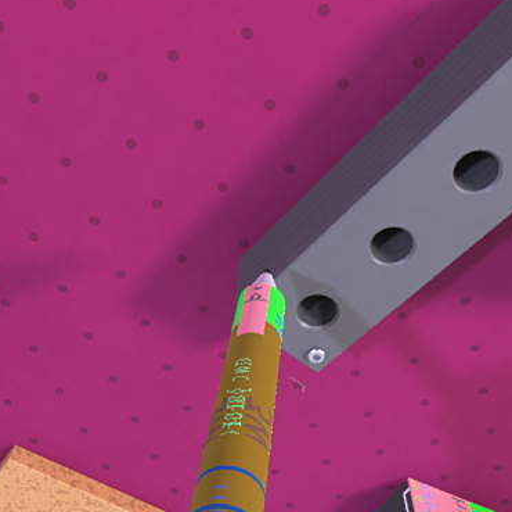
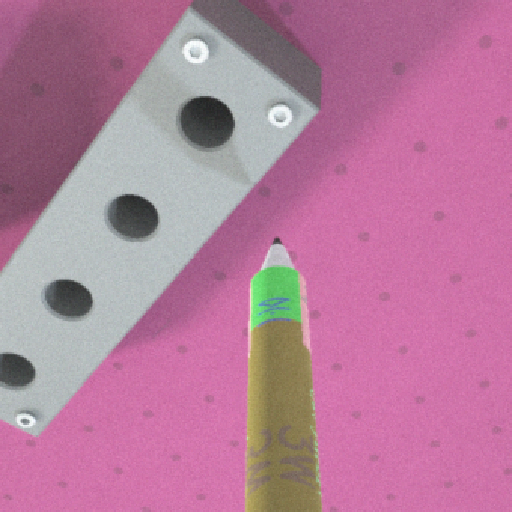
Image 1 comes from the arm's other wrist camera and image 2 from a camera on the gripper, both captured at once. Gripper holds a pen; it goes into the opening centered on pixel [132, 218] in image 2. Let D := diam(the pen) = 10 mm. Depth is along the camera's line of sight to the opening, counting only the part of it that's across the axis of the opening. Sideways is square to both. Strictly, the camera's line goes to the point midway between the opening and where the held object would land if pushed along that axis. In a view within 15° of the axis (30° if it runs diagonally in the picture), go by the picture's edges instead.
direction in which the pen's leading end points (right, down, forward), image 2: [-0.09, -0.61, 0.79]
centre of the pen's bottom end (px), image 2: (277, 238)
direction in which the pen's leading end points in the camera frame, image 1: [0.09, -0.35, 0.93]
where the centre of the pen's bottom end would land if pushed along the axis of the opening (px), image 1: (267, 247)
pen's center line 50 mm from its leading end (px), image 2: (282, 453)
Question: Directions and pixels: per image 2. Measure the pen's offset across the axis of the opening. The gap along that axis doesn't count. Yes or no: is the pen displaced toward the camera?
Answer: Yes
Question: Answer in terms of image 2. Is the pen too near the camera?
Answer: Yes
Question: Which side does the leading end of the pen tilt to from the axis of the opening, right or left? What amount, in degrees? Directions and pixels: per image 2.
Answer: left, 6°
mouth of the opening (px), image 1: (392, 246)
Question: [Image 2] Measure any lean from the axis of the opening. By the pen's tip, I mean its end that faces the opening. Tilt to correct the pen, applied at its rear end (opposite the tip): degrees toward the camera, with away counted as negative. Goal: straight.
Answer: 5°
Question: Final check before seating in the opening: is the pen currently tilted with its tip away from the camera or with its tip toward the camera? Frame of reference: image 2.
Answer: It is tilted with its tip 5° toward the camera.
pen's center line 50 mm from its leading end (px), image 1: (241, 422)
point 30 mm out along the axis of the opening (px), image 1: (416, 328)
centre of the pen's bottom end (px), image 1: (267, 270)
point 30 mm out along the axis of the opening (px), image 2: (89, 302)
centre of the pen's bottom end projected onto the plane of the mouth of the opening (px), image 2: (280, 214)
